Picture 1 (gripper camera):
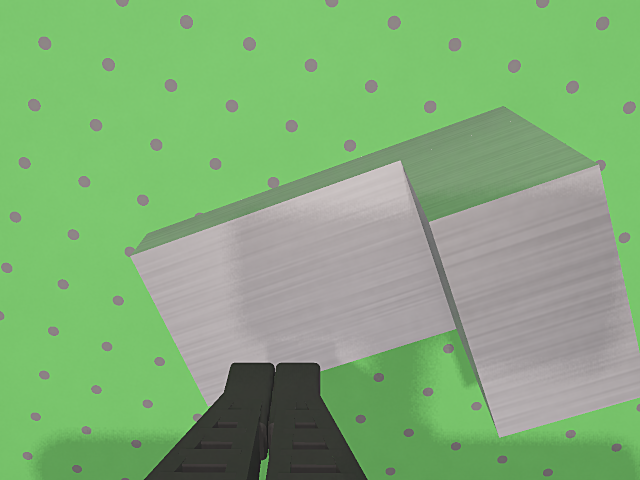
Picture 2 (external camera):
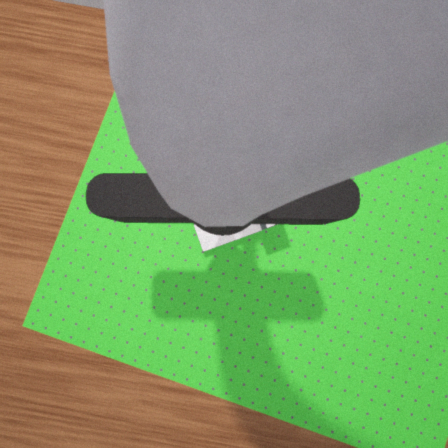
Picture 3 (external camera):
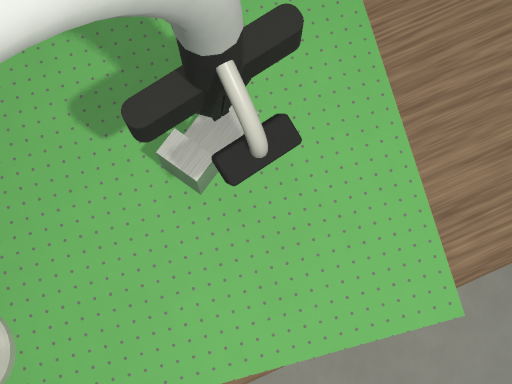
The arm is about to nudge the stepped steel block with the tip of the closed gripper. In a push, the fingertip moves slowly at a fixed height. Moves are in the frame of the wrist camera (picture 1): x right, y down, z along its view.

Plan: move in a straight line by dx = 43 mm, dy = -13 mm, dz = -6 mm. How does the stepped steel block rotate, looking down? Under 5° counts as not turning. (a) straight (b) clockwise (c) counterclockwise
a

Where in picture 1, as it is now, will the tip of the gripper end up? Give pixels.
[513, 311]

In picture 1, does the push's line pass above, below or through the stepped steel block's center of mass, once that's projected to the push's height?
Through it

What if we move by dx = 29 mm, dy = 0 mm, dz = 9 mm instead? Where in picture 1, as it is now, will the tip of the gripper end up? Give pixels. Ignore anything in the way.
[420, 368]
